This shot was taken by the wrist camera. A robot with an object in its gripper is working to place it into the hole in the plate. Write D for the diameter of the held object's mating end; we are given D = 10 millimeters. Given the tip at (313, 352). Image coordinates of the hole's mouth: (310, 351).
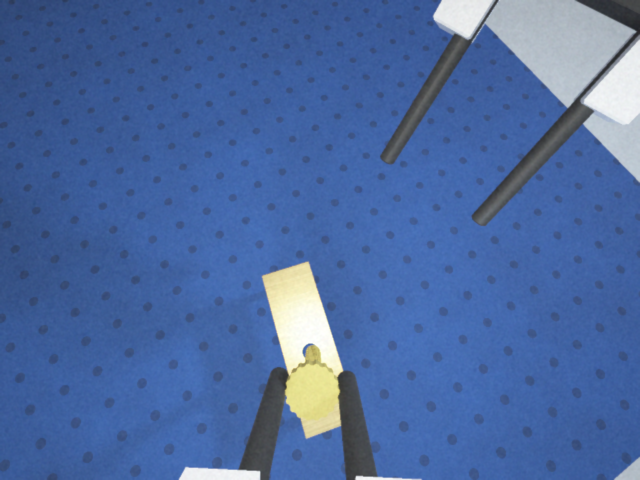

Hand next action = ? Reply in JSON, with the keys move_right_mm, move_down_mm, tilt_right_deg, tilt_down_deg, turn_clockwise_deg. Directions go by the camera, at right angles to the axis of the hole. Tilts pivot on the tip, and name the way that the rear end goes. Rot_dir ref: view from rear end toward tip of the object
{"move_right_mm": -2.0, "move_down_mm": 0.0, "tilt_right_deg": 0, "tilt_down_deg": -11, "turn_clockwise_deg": 0}
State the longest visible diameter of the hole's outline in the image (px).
18 px
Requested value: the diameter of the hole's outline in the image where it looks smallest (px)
17 px
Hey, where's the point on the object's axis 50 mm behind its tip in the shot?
(312, 379)
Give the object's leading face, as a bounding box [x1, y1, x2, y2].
[305, 345, 320, 360]
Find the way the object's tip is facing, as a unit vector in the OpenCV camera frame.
[-0.01, 0.10, 1.00]
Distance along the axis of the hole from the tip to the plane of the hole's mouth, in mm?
Can't tell exactly from nearly end-on: probably 4 to 28 mm. A side view would settle it.
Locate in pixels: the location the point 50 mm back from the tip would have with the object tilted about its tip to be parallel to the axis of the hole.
(313, 358)
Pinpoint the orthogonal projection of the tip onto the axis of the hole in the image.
(310, 352)
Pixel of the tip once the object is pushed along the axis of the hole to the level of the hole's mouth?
(313, 351)
